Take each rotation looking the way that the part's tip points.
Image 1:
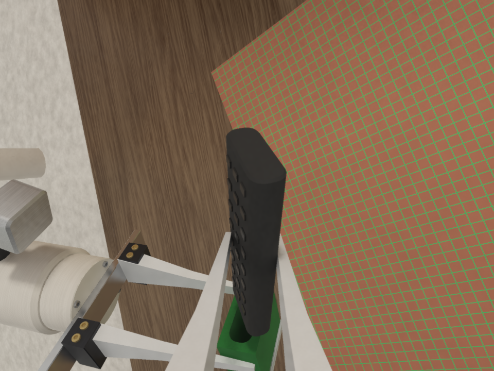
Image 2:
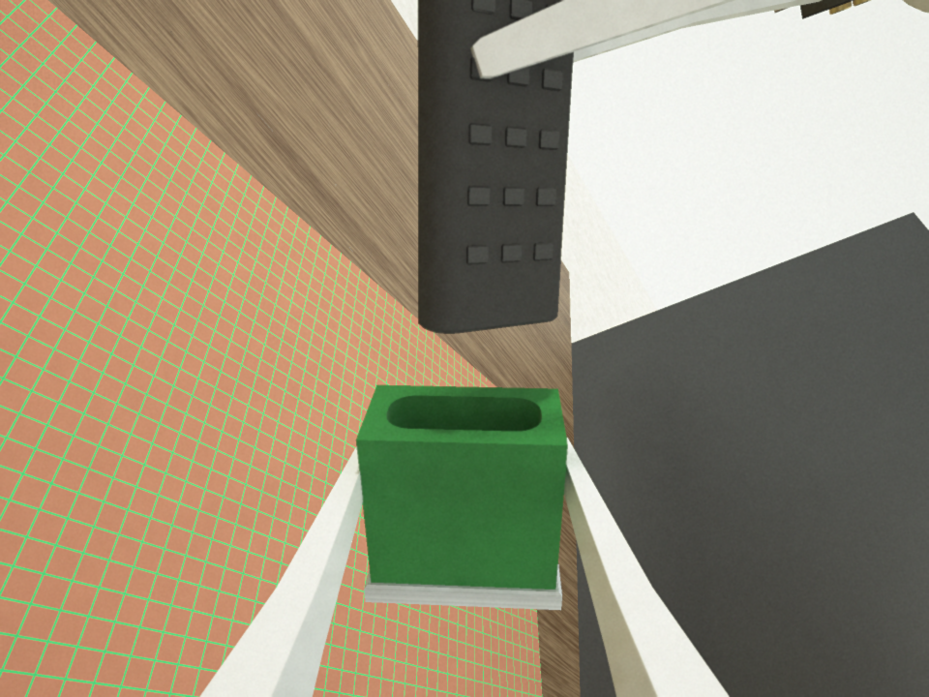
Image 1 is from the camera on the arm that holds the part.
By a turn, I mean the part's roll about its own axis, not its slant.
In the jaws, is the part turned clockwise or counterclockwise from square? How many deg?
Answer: counterclockwise, 20.8 degrees
